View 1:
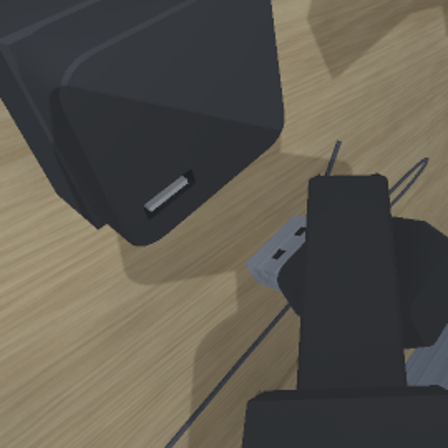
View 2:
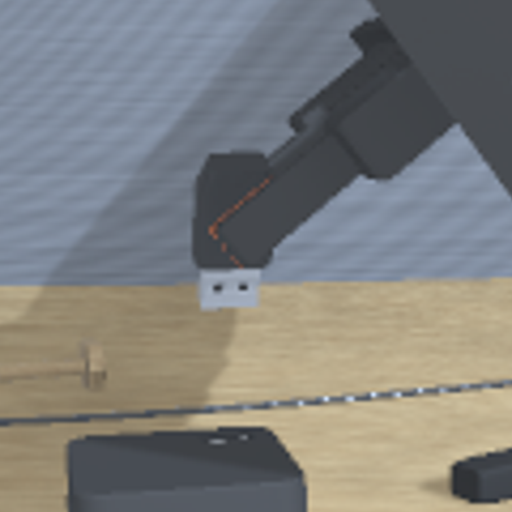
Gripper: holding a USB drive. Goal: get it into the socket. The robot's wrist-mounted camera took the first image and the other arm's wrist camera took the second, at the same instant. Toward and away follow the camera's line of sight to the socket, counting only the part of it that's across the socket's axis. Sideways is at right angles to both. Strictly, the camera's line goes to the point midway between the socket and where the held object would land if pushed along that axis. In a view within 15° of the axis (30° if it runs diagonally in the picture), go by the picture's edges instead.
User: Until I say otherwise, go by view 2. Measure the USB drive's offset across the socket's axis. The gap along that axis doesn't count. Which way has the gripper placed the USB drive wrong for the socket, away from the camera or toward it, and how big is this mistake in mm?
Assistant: Toward the camera, 9.0 mm.
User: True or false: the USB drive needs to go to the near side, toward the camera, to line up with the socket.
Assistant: False
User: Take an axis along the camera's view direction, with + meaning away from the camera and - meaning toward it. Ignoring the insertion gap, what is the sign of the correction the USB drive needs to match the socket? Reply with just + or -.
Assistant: +
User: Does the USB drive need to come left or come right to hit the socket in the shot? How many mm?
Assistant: Left, 1.4 mm
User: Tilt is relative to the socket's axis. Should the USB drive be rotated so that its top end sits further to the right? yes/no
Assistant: no
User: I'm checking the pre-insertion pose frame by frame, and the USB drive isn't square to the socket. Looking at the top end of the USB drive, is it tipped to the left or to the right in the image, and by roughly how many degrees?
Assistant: To the right, about 4.8°
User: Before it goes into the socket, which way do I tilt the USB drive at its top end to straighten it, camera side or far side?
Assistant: Far side
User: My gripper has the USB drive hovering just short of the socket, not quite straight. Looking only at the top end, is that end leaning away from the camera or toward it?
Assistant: Toward the camera.
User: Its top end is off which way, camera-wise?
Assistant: Toward the camera.
